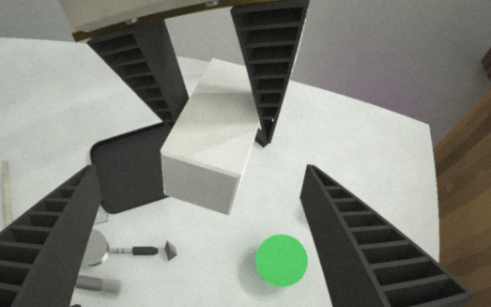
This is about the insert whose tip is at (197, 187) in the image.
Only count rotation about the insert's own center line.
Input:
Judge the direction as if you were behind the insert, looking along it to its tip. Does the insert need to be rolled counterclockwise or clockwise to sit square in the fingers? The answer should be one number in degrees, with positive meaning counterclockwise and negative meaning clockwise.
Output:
-22
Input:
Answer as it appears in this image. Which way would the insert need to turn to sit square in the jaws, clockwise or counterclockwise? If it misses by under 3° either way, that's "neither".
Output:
Counterclockwise
